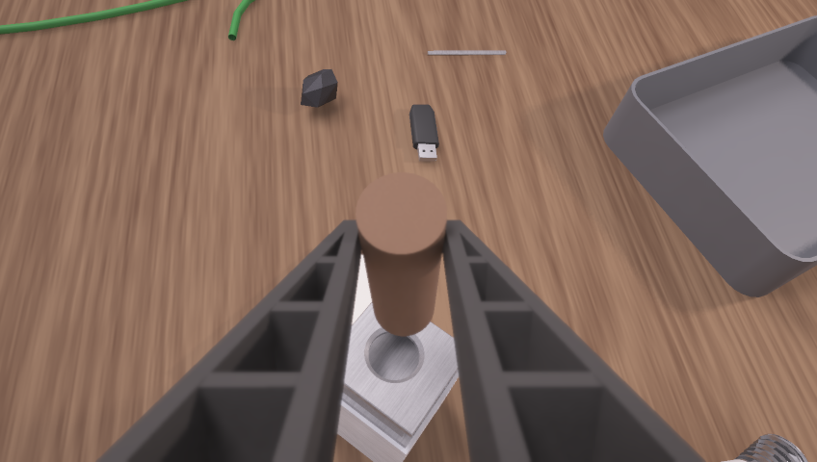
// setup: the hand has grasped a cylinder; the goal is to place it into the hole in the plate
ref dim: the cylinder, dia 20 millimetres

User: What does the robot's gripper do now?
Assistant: Tilt the cylinder's upper end 5 degrees right and 9 degrees away from the camera, pivoting on its leading end. Move the cylinder 1.5 mm right and 5.5 mm away from the camera. Then push it straight in.

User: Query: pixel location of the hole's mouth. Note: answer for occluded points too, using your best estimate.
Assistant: [394, 353]

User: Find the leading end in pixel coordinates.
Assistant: [403, 306]

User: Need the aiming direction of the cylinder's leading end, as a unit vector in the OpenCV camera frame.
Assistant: [0.00, 0.42, 0.91]

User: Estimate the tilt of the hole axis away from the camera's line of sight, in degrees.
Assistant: 21

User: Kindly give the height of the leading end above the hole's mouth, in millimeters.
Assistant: 57.0

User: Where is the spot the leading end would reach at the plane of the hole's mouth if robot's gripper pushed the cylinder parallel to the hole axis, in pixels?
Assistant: [387, 364]
